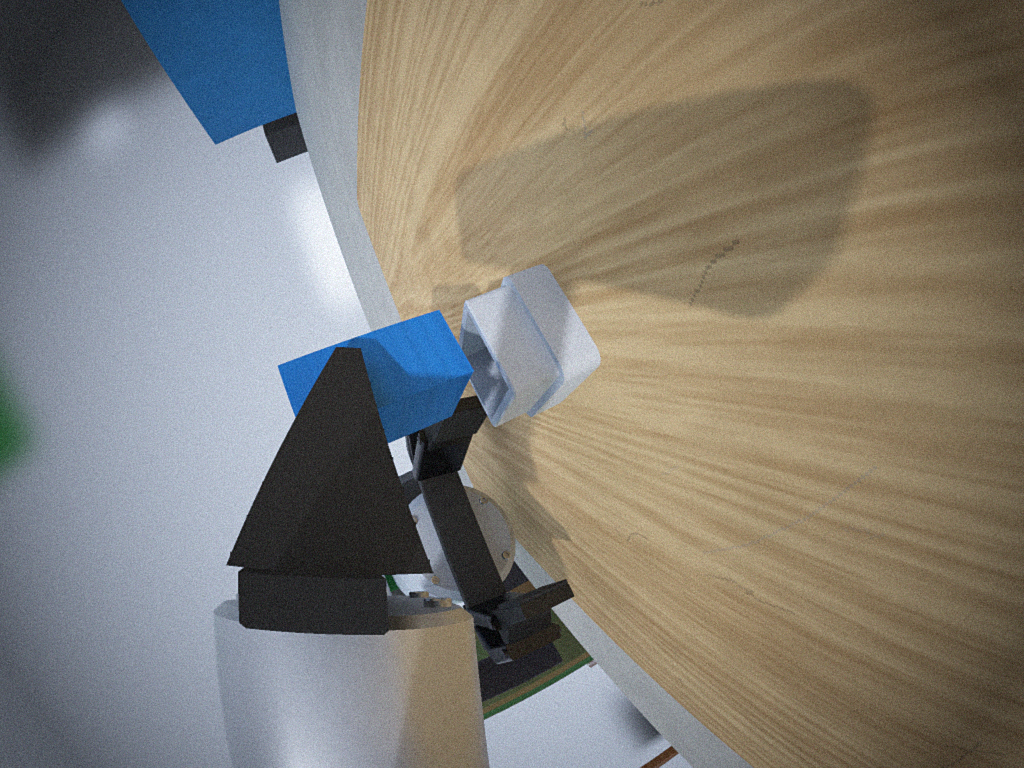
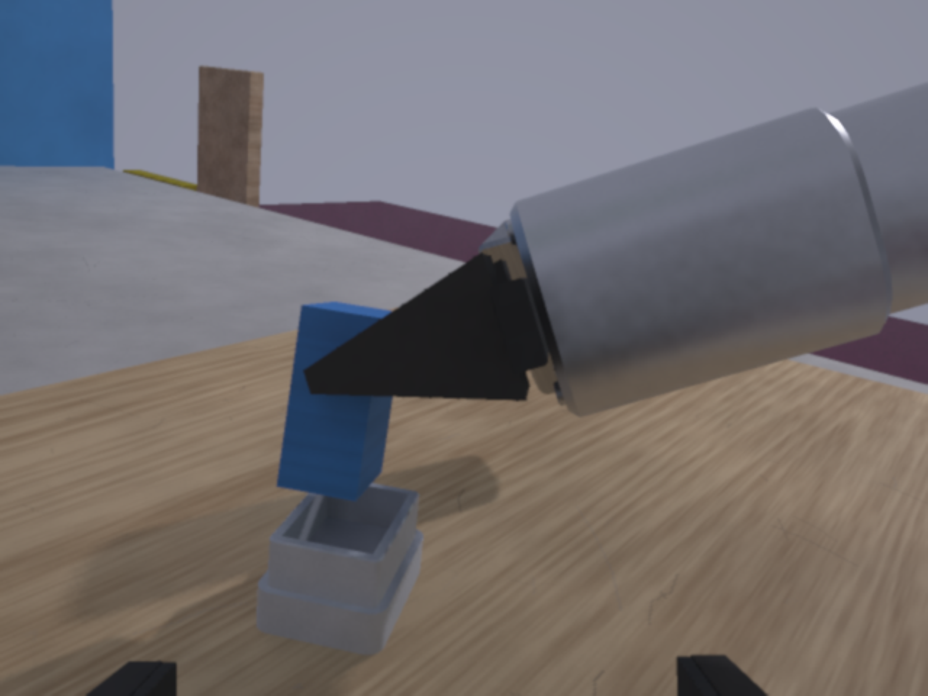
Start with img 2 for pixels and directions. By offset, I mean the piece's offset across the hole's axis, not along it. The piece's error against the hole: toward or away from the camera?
Away

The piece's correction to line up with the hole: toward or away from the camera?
Toward

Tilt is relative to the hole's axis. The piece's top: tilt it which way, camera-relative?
Toward the camera.

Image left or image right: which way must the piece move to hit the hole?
Image right

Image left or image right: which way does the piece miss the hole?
Image left

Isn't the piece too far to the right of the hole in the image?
No

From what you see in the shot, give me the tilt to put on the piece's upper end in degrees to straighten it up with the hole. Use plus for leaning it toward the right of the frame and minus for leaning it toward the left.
-4°

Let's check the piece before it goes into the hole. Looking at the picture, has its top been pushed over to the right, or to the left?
Right
